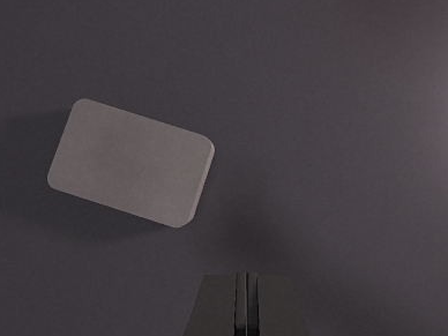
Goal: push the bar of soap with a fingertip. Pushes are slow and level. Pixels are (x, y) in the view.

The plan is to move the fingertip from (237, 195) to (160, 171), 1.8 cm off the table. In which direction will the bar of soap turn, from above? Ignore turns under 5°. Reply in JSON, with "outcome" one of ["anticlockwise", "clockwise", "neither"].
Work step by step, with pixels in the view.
In the view, it goes mostly left.
The center of mass is at (135, 163).
The push's line passes through the center of mass.
Pushing left, through the center of mass, slides it with almost no turn.
Answer: {"outcome": "neither"}
